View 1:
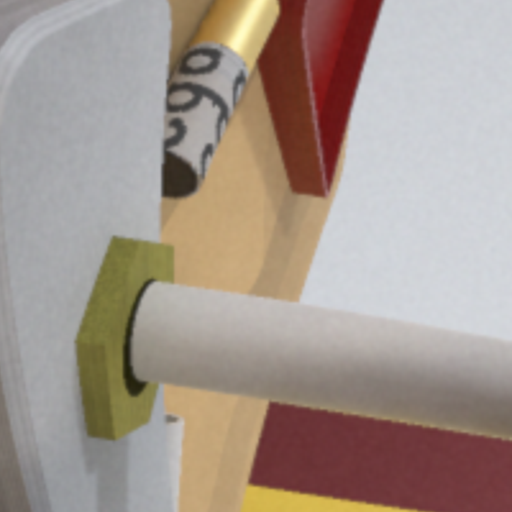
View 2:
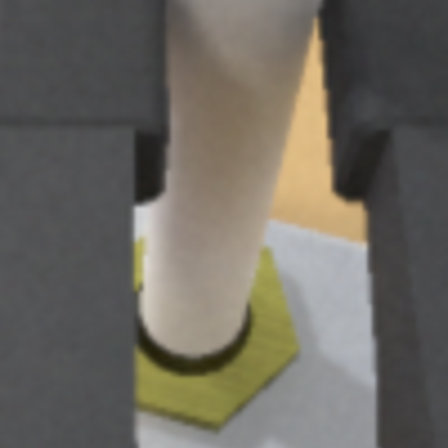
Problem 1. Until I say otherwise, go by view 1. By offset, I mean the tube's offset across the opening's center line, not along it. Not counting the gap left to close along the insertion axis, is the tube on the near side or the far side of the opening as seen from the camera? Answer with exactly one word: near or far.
far

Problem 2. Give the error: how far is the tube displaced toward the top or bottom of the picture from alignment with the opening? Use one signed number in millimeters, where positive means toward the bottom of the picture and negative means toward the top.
-0.7 mm

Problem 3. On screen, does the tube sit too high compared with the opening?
Yes
